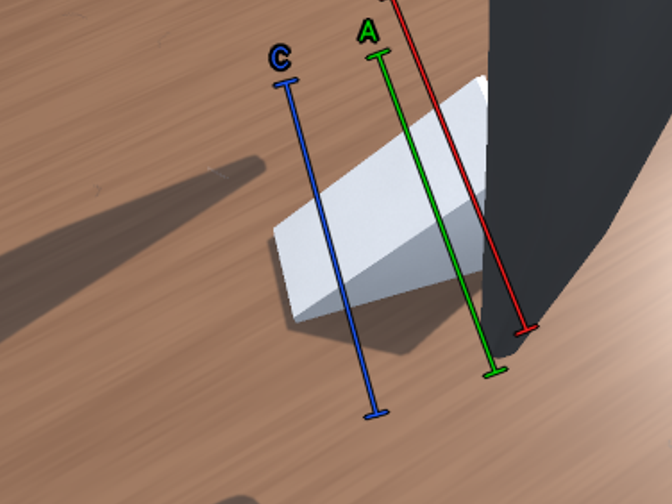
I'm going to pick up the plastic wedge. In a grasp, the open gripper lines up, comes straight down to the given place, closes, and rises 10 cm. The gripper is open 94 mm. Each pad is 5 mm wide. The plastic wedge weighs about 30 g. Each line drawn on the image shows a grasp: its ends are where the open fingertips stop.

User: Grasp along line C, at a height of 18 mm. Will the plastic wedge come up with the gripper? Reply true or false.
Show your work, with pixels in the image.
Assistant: Open fingertips: (285, 82) and (376, 414)
Way in: clear.
Between the pads: nothing. They close 4 mm short of it.
Answer: false
